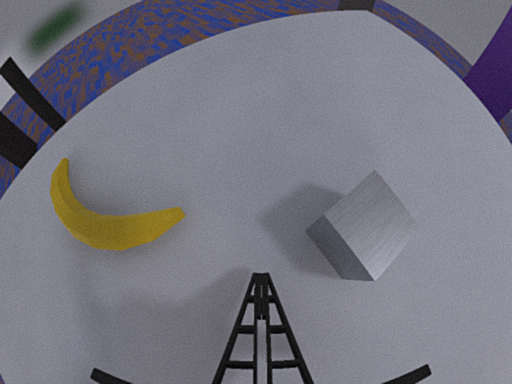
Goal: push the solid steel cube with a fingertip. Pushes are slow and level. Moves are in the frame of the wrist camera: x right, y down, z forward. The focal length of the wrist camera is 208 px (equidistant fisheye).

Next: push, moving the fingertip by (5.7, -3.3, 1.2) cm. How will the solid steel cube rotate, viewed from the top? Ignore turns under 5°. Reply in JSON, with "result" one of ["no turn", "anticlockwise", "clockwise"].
{"result": "clockwise"}
